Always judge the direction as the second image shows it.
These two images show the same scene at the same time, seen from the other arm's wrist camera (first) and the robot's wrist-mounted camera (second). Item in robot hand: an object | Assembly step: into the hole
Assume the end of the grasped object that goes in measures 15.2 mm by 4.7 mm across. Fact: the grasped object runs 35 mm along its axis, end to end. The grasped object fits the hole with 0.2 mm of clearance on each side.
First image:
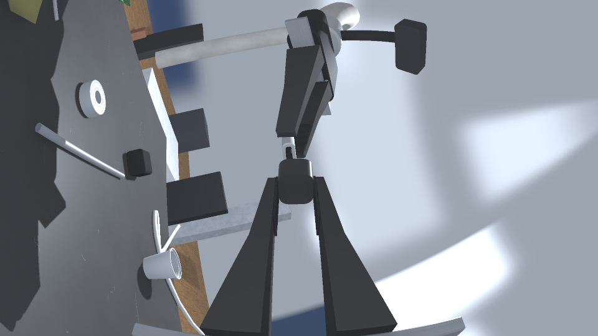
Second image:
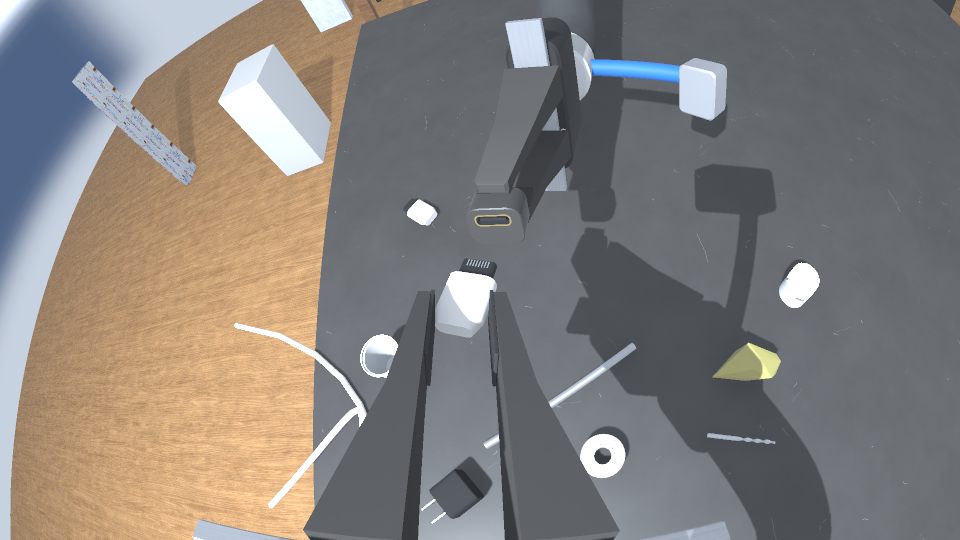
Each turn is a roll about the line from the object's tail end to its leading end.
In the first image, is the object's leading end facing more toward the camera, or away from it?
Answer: toward
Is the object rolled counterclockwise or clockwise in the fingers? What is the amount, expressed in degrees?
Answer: 11° counterclockwise
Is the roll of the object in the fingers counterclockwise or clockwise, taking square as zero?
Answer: counterclockwise
